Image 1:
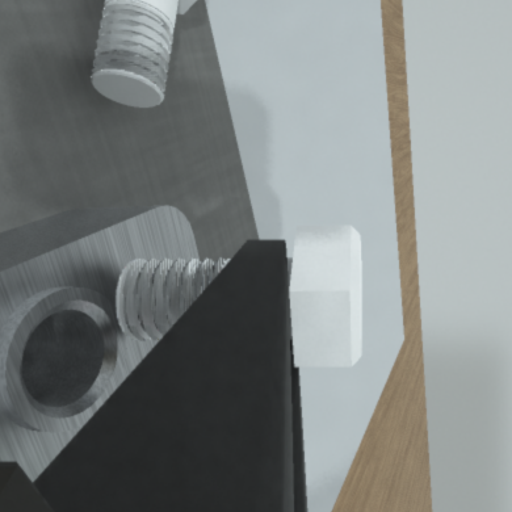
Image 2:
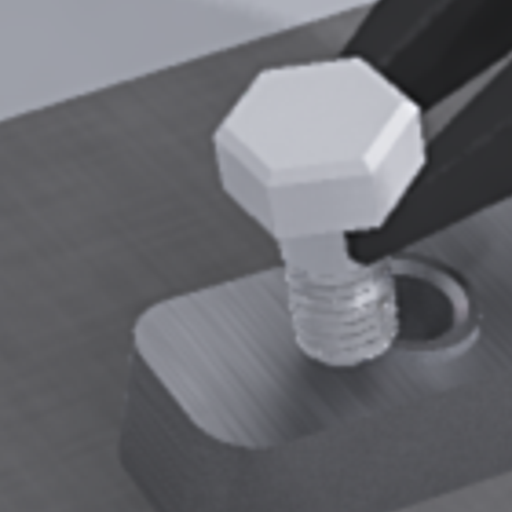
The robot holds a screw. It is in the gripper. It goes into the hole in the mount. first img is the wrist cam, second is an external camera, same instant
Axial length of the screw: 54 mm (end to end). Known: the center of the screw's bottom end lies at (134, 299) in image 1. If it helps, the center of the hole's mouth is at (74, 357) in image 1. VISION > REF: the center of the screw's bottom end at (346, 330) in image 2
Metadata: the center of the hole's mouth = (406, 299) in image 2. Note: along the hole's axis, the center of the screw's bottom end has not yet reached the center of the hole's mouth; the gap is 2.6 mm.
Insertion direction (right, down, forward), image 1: [-0.96, 0.00, 0.27]
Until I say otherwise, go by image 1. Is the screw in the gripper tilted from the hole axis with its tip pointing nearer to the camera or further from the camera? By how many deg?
16 degrees nearer
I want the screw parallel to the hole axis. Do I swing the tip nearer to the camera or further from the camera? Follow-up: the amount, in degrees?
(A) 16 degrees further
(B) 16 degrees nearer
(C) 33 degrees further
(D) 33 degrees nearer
A
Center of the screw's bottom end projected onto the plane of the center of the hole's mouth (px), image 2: (344, 340)
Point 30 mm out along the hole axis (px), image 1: (197, 365)
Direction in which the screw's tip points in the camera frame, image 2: [0.19, 0.69, 0.70]
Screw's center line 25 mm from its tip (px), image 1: (239, 298)
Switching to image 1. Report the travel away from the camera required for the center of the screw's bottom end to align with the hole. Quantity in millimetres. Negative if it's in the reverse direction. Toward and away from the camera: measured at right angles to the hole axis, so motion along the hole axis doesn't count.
-12.8
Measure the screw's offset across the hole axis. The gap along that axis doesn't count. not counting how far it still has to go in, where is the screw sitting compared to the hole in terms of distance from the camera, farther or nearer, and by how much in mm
farther, 12.8 mm
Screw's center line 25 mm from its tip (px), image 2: (332, 233)
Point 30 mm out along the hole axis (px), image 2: (434, 178)
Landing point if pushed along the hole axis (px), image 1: (125, 299)
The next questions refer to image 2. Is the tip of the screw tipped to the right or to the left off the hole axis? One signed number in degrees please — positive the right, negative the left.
15
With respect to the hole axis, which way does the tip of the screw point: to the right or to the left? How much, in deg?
15 degrees right
